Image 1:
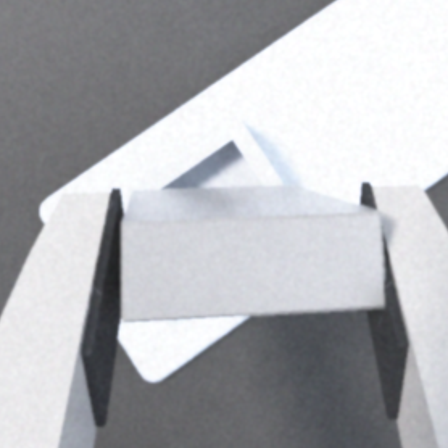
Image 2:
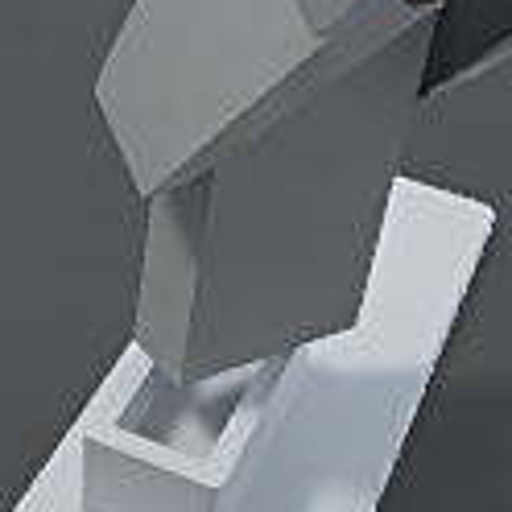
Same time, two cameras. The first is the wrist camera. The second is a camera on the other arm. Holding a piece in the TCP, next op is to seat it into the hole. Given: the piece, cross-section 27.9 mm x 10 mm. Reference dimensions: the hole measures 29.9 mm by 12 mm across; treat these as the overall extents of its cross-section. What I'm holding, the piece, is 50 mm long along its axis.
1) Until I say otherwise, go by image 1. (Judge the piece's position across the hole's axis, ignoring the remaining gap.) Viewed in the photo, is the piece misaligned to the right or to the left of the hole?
Right

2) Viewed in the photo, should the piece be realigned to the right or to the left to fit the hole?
Left

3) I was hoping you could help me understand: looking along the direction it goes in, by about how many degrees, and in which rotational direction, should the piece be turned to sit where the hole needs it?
33° counterclockwise

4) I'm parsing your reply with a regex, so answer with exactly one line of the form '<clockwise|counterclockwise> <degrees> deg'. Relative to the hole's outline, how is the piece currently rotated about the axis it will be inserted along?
clockwise 33 deg

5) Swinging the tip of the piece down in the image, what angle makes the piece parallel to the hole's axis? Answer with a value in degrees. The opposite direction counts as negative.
-4

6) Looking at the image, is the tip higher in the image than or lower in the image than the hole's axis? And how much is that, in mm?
0 mm
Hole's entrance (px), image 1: (180, 216)
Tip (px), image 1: (214, 216)
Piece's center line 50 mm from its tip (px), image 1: (255, 265)
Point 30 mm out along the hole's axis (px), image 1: (170, 256)
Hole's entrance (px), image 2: (207, 363)
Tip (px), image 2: (247, 336)
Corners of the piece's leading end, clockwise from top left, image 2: (133, 342), (307, 287), (355, 329), (177, 390)
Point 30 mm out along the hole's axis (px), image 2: (236, 171)
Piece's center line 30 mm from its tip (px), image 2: (288, 127)
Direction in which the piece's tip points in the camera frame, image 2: [-0.11, 0.82, 0.57]
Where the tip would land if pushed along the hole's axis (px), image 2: (244, 347)
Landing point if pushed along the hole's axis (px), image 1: (214, 214)

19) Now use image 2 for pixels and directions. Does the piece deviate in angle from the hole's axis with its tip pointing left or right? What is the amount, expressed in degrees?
Left, 1°
